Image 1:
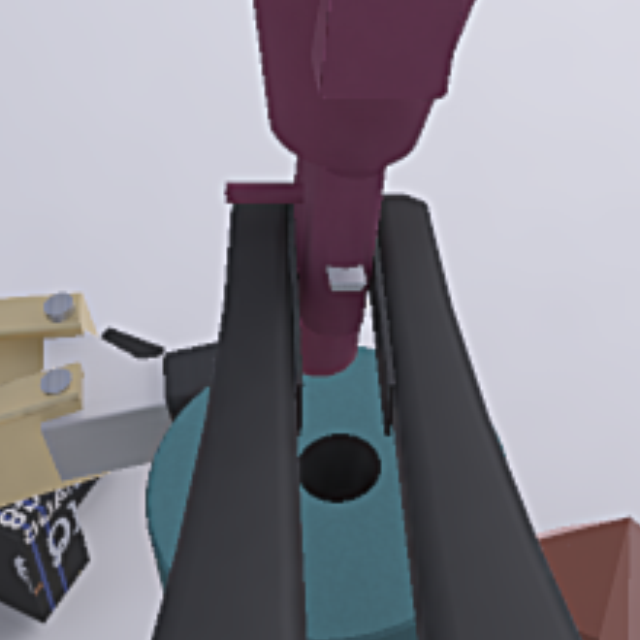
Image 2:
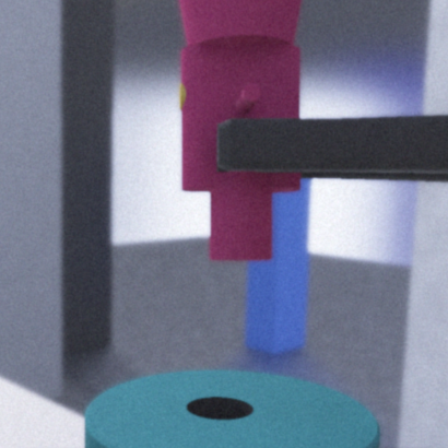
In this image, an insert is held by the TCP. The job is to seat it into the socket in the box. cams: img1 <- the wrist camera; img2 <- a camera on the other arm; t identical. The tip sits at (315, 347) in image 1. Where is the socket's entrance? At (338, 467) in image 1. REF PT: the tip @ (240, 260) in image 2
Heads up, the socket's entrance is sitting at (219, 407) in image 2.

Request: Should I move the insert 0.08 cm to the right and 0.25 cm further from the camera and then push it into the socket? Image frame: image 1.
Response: Not yet. Tilt the insert's back end 11° to the left, pivoting on its tip. Then make that move, and guide it straight in.
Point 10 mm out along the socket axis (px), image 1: (330, 409)
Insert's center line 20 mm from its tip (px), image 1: (333, 207)
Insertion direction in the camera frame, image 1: [0.13, 0.84, 0.52]
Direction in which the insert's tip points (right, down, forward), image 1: [-0.06, 0.86, 0.51]
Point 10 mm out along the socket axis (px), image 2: (221, 344)
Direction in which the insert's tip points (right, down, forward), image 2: [0.00, 1.00, -0.02]
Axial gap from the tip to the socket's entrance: 2.30 cm
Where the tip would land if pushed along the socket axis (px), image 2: (236, 409)
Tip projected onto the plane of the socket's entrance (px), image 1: (334, 485)
